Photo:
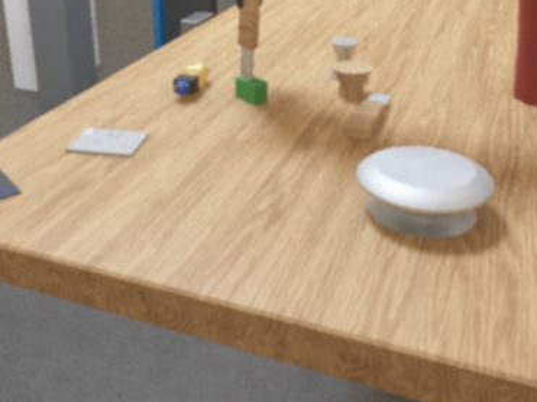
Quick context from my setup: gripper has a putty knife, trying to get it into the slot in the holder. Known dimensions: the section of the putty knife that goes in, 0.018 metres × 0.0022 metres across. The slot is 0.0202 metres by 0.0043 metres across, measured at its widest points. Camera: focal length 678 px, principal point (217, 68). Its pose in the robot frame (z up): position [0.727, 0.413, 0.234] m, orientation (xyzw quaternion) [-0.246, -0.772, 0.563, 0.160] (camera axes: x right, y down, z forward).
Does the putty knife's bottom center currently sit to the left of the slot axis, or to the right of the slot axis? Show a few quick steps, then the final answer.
Bottom at (246, 78), slot at (251, 79)
Gap along the axis ≈ 0.7 mm
Pushed straight in, it lands at (246, 79)
Its miss has a component of 4.9 px to the left
Scale that way ≈ 1.05 px/mm
Offset = 4.9 / 1.05 = 4.7 mm
So: left
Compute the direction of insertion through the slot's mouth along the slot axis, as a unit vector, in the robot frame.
[0.00, 0.00, -1.00]
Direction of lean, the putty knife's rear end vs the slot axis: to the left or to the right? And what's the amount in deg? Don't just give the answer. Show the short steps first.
Bottom at (246, 78)
50 mm back along its center line: (248, 27)
If it were straight, that would be at (245, 27)
The difference has a component of 3.1 px to the right
At about 1.08 px/mm, that's 3.1 / 1.08 = 2.9 mm
Its rear end leans asin(2.9 / 50) = 3° that way, so its bottom points to the left
So: right, 3°
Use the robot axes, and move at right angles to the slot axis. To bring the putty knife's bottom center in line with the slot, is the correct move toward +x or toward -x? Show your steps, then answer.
Move to the right ≈ 4.6 mm, along [-0.81, 0.59, 0.00]
Move away from the viewer ≈ -0.1 mm, along [-0.59, -0.81, 0.00]
x: 4.6 × -0.81 + -0.1 × -0.59 = -3.7 mm
So: -x
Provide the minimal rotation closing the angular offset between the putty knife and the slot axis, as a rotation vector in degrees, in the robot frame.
[0, 4, 0]
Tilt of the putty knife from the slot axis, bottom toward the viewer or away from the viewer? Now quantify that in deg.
toward, 2°
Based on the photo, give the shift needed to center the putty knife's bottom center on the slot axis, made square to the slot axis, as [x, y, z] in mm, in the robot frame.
[-3.7, 2.8, 0.0]
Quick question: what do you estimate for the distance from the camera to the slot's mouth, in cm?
64.5 cm
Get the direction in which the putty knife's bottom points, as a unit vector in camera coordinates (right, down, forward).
[-0.03, 0.96, 0.28]
